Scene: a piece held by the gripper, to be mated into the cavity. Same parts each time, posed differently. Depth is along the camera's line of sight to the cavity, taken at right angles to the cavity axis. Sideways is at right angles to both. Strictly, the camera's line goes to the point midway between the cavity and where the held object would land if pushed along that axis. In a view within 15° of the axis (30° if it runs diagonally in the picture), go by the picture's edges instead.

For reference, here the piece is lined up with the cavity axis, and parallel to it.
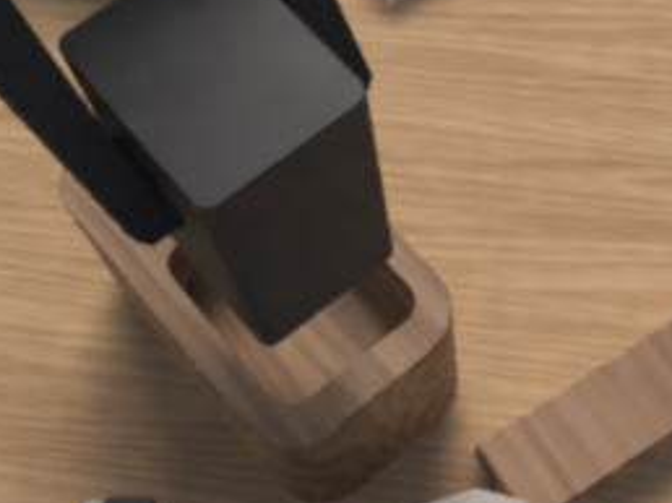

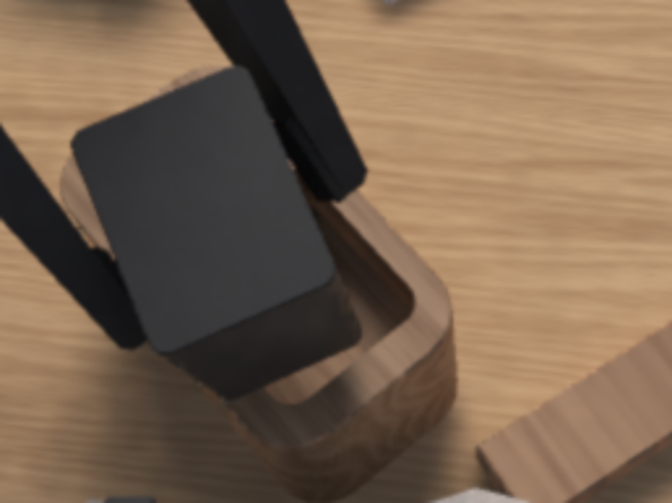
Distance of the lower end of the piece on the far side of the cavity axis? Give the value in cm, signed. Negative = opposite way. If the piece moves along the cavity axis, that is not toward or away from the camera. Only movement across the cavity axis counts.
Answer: -0.2

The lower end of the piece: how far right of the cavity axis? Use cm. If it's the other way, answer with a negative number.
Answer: -0.6

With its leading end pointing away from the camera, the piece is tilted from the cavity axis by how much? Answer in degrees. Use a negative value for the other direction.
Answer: 10.7

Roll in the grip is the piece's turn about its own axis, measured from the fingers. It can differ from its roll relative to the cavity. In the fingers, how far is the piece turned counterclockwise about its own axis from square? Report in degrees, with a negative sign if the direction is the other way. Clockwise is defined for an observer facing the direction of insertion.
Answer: -15.4

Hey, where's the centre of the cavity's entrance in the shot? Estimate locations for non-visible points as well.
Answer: [290, 281]

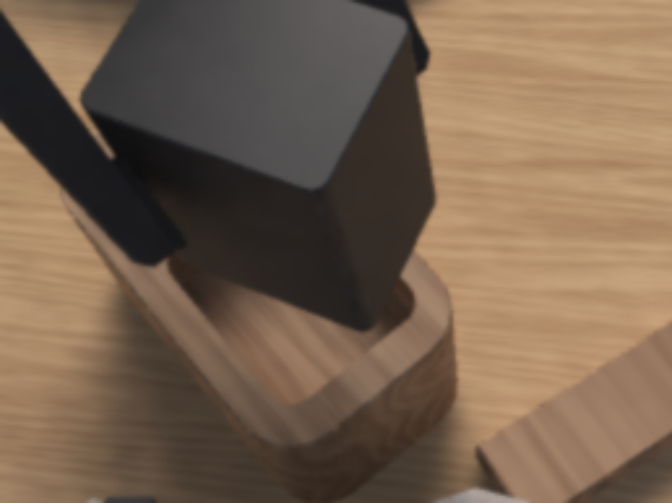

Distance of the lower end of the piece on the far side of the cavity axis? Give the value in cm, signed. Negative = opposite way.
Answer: -0.5

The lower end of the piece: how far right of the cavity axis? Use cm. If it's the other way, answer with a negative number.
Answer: 0.6

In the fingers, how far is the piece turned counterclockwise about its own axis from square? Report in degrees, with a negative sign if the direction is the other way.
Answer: 25.9

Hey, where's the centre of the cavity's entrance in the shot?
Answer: [290, 281]

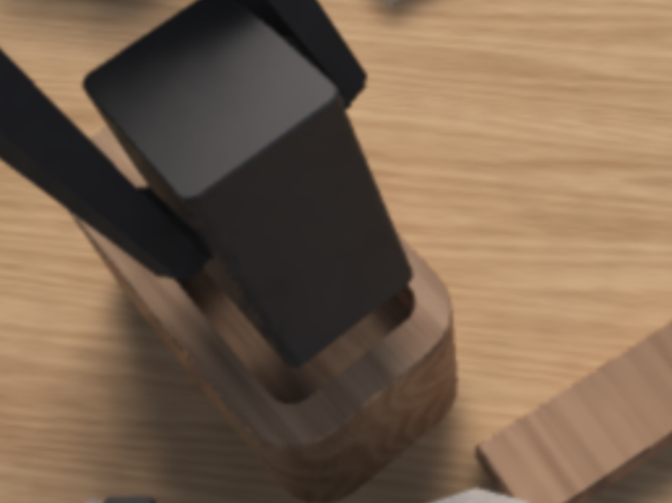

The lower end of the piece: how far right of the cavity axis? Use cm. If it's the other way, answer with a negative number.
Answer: 0.3

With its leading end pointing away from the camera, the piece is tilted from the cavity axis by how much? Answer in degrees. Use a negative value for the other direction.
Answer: -13.2

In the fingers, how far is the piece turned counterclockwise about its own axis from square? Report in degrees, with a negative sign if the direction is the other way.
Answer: -13.6

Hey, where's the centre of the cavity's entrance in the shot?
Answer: [290, 281]

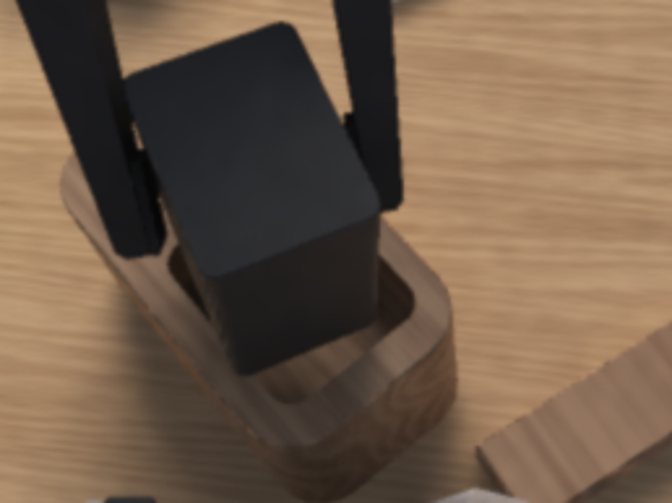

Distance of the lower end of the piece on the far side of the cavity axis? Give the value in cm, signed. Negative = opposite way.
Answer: 0.2

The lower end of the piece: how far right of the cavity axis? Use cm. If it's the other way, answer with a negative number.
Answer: -0.2

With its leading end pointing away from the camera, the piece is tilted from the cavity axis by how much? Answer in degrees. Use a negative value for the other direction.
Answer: 4.9

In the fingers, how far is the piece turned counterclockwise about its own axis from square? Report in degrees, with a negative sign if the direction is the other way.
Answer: 13.6

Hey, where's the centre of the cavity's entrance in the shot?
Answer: [290, 281]

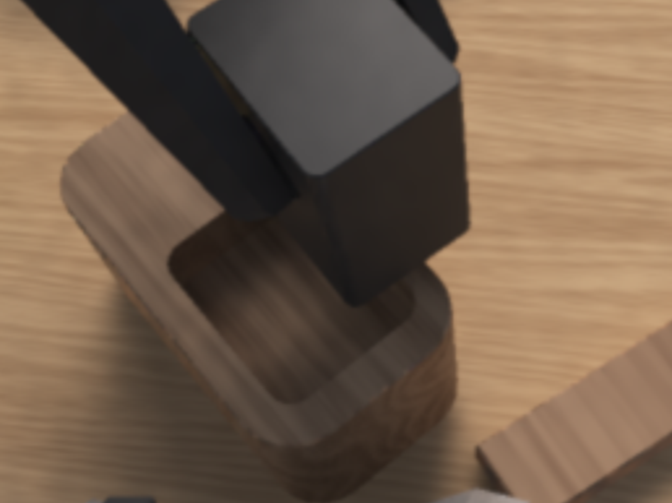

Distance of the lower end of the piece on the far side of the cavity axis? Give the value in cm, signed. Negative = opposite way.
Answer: 0.9

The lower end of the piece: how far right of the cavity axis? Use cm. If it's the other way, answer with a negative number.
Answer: 1.6

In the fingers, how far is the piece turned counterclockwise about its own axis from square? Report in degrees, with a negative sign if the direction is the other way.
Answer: -12.8

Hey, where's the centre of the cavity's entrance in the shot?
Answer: [290, 281]

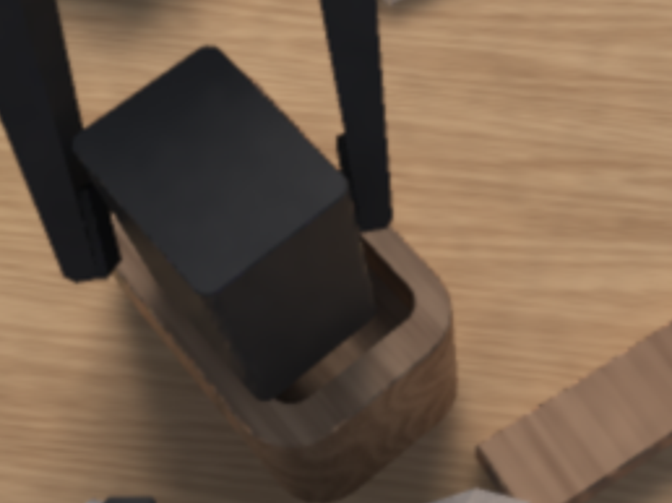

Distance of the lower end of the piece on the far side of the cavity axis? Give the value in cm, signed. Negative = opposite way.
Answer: 0.0

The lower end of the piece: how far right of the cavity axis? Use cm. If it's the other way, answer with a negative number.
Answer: -0.5

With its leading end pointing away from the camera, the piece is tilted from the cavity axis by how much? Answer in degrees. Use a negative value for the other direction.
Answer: 0.0

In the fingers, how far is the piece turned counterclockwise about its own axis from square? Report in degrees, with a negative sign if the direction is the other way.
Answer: 30.9

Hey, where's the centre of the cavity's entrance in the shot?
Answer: [290, 281]

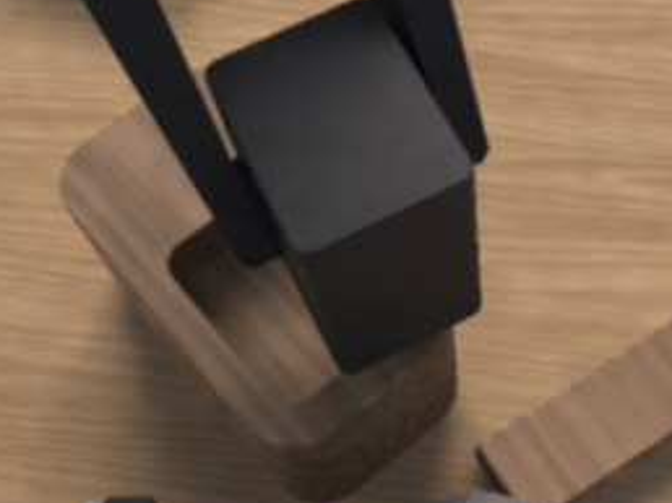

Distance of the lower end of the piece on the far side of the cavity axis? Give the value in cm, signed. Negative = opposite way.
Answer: -0.6

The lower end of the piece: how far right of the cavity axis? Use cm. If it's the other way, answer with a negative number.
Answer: 1.5

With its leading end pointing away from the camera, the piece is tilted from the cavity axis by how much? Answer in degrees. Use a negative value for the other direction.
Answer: -0.5

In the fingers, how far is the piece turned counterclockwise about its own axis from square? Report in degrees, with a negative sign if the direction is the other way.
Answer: 0.0

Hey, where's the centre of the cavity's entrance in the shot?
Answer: [290, 281]
